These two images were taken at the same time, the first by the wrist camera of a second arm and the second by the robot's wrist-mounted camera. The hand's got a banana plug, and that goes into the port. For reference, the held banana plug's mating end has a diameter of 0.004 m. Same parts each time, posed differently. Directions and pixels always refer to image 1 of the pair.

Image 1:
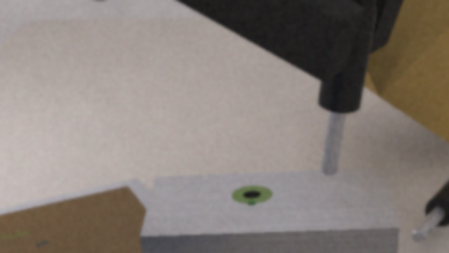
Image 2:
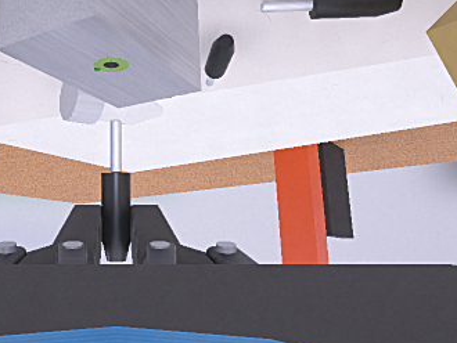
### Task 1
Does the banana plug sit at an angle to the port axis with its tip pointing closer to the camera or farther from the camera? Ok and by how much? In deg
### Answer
5° farther
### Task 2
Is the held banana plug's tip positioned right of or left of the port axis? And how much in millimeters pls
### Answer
19 mm right
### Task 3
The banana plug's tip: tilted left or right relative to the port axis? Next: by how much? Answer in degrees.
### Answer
8° left

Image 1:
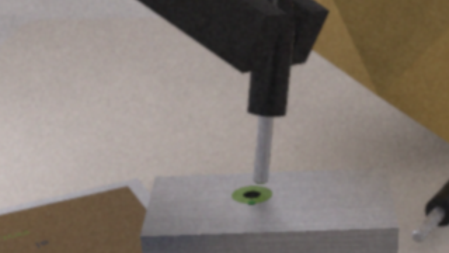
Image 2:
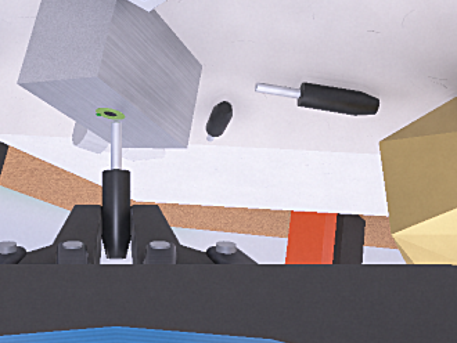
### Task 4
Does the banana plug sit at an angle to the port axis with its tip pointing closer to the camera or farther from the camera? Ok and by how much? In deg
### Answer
10° closer
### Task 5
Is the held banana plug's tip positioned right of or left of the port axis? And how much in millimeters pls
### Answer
2 mm right
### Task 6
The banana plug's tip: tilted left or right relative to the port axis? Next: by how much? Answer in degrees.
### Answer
8° left

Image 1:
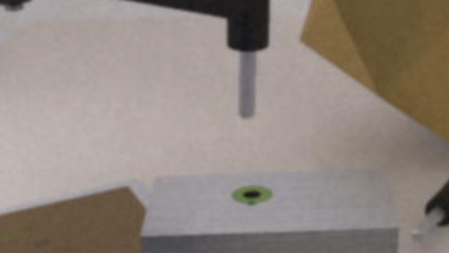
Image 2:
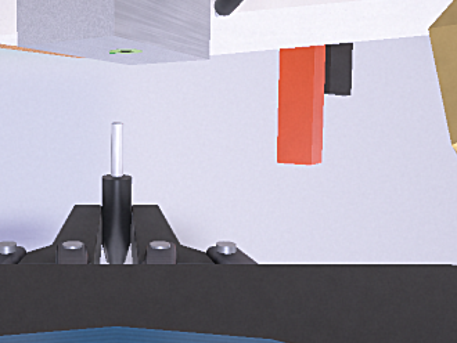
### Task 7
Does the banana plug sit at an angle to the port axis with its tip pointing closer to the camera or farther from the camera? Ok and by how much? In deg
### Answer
3° farther
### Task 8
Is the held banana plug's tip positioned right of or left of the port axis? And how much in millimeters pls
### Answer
0 mm
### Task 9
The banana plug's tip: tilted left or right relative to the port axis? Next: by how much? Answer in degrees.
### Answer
4° left
